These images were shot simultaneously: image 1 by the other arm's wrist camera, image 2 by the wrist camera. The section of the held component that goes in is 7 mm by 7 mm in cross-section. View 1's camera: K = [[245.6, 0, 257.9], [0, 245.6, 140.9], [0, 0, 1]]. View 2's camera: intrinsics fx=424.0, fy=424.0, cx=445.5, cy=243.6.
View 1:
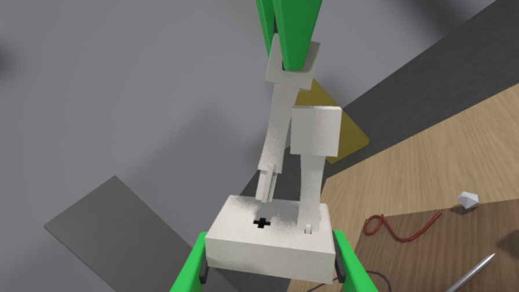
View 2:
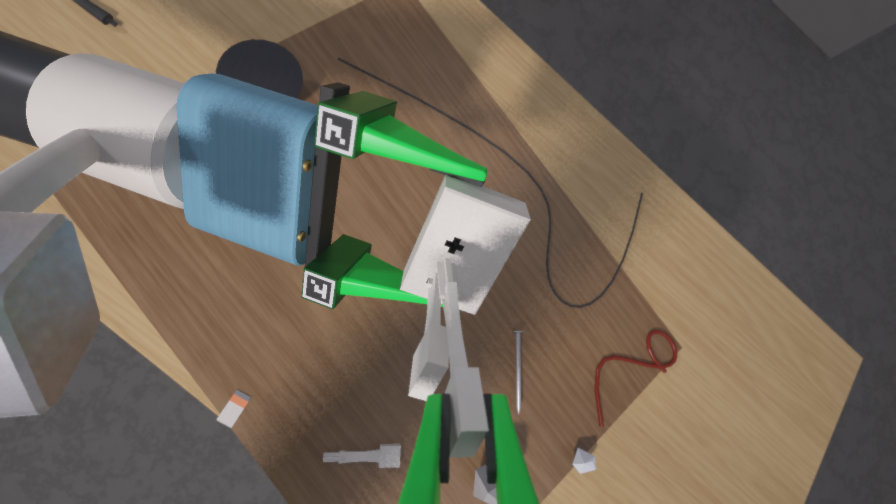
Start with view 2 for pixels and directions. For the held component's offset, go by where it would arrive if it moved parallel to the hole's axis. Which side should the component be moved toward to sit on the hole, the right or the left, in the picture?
right
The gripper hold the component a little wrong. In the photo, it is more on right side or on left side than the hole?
Left side
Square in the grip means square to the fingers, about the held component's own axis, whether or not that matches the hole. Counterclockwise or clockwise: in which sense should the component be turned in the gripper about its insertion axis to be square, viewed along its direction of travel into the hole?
Counterclockwise
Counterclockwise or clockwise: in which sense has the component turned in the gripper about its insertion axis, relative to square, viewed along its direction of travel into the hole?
Clockwise
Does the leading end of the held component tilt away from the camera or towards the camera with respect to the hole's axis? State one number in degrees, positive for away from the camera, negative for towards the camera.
-13
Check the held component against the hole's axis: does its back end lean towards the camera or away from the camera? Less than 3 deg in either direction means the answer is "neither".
away
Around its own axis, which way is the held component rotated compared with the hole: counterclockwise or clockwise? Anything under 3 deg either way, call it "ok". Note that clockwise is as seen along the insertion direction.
counterclockwise
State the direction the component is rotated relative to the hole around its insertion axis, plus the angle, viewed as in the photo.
counterclockwise, 12°
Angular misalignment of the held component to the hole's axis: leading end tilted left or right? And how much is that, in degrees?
left, 7 deg
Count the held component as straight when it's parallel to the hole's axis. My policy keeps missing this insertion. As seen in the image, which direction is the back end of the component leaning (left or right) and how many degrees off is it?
Right, 7 degrees
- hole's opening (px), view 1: (261, 222)
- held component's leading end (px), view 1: (263, 199)
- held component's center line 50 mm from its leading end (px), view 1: (287, 82)
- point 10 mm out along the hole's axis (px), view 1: (262, 203)
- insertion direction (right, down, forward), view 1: [0.00, 0.96, 0.29]
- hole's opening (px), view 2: (454, 245)
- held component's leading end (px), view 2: (446, 264)
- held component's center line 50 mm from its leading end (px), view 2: (460, 387)
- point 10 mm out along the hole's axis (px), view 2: (453, 259)
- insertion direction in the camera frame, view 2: [0.03, -0.52, 0.85]
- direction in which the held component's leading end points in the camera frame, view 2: [-0.09, -0.70, 0.71]
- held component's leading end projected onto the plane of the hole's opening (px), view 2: (446, 245)
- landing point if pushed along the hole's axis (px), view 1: (263, 226)
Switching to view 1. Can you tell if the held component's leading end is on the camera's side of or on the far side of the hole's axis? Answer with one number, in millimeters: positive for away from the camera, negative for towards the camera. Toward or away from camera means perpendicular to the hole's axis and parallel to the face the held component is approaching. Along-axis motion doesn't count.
-3
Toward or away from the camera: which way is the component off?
Toward the camera
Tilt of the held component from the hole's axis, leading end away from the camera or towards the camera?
towards
